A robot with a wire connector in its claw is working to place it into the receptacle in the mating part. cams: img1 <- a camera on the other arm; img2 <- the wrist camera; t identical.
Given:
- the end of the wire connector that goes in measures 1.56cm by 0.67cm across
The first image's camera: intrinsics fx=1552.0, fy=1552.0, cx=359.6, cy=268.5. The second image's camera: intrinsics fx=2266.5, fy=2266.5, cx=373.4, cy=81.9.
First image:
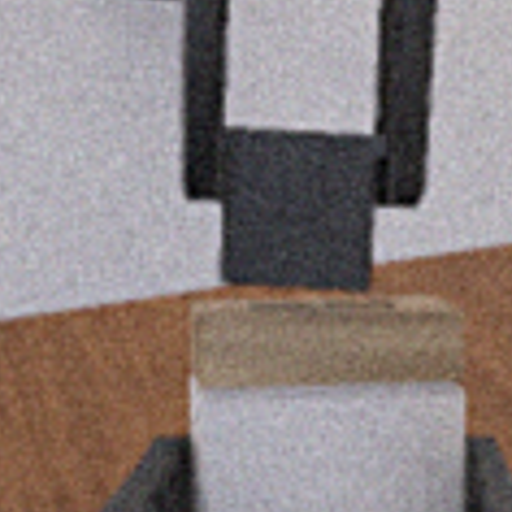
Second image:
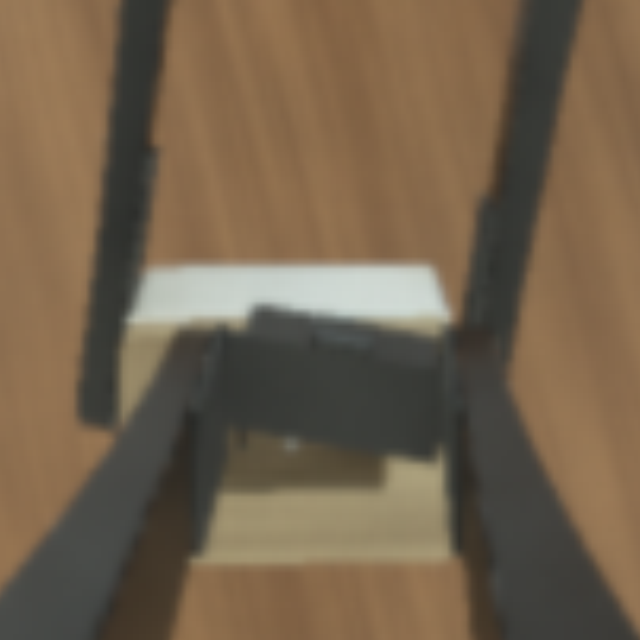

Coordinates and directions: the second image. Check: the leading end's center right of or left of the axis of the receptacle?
Right

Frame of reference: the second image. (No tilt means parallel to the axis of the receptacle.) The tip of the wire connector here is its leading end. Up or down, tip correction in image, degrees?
Up 3°

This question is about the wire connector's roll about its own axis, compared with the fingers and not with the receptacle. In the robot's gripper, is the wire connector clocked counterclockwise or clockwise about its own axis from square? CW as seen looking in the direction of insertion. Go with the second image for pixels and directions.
Clockwise

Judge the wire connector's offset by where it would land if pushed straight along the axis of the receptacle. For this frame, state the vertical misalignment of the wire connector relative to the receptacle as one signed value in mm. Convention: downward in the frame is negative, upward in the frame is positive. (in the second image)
+9 mm

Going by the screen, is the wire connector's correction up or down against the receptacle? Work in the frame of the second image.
The correction is down on the screen.

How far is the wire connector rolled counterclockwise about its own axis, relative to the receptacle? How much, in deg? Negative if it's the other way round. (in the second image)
-11
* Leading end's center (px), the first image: [296, 285]
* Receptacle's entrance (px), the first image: [322, 305]
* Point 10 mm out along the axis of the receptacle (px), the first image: [321, 215]
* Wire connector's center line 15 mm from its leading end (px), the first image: [303, 141]
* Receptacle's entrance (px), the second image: [292, 450]
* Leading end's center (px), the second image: [338, 357]
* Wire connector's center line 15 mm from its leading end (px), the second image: [332, 395]
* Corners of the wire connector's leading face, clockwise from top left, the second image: [252, 300], [438, 334], [424, 413], [238, 380]
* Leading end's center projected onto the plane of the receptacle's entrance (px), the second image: [337, 348]
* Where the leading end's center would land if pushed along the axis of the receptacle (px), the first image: [296, 314]
